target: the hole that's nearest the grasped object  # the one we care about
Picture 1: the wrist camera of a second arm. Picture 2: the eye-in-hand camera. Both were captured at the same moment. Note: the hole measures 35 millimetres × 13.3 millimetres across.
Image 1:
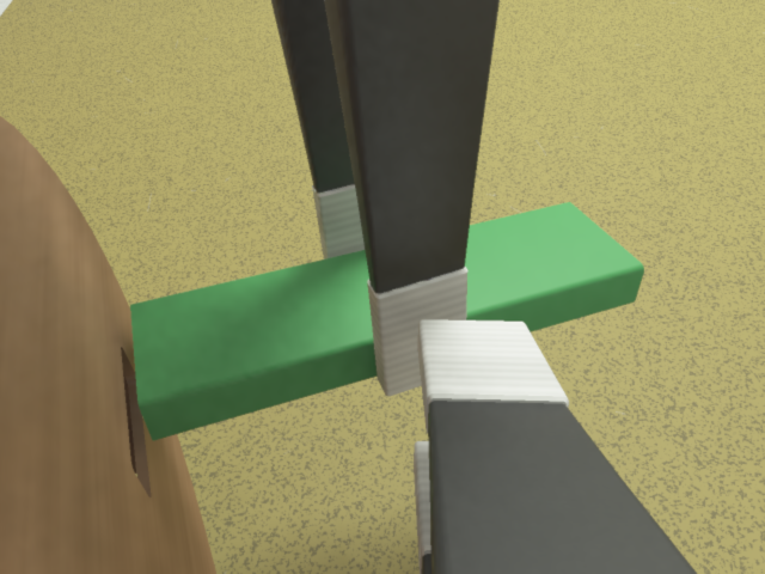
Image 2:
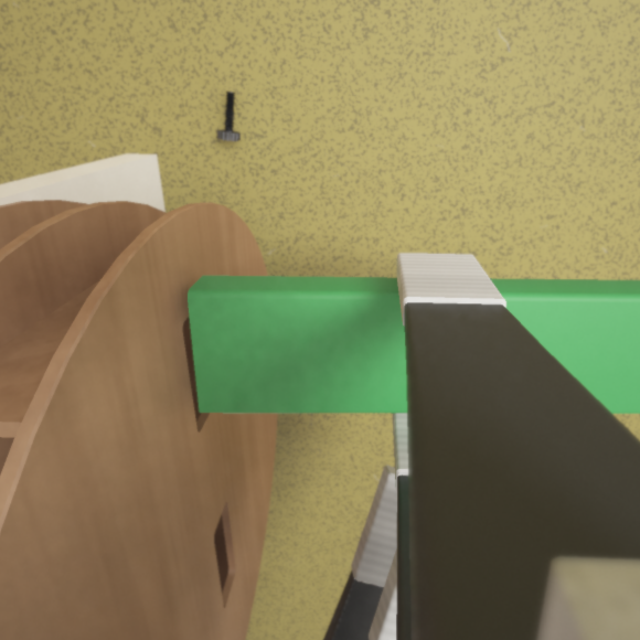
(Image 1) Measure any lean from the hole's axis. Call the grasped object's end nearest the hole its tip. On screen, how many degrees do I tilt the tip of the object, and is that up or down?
2°, down

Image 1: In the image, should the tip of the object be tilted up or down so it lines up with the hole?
down

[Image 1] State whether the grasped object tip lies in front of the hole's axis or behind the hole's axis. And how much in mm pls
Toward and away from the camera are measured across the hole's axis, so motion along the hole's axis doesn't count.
Behind, 4.1 mm

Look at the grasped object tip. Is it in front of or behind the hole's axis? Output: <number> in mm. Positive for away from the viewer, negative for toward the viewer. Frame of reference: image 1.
4.1

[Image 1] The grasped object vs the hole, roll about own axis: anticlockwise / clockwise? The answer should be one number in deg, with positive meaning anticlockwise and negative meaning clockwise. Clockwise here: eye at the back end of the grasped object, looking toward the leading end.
-3

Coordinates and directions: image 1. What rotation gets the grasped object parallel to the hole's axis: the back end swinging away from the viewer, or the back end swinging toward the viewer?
Toward

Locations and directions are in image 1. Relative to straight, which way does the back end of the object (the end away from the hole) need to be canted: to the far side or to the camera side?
Camera side

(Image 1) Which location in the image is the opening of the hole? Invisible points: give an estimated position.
(135, 417)

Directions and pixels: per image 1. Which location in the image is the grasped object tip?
(141, 368)

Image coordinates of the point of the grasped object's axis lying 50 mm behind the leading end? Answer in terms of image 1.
(347, 315)

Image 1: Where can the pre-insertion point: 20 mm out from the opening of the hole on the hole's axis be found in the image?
(224, 389)

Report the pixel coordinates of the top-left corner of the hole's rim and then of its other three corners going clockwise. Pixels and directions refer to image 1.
(120, 343), (138, 378), (151, 501), (131, 468)

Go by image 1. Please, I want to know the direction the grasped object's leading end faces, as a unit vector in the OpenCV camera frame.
[-0.94, 0.23, -0.25]

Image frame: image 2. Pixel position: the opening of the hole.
(199, 368)

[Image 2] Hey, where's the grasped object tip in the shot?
(202, 343)

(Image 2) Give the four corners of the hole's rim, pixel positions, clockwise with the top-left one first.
(201, 301), (214, 403), (198, 435), (181, 324)

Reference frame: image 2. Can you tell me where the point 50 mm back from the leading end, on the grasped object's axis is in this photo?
(392, 345)

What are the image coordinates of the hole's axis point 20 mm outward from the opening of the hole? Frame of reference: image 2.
(271, 370)

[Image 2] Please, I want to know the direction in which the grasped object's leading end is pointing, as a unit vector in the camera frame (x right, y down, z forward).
[-1.00, -0.01, -0.03]

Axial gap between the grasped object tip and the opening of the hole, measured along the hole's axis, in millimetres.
3.3 mm

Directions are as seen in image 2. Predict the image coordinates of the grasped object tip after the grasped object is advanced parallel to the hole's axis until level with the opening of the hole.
(189, 343)

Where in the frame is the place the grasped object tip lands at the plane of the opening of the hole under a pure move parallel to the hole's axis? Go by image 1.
(126, 373)

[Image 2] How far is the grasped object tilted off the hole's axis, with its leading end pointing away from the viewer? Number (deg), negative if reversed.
-3
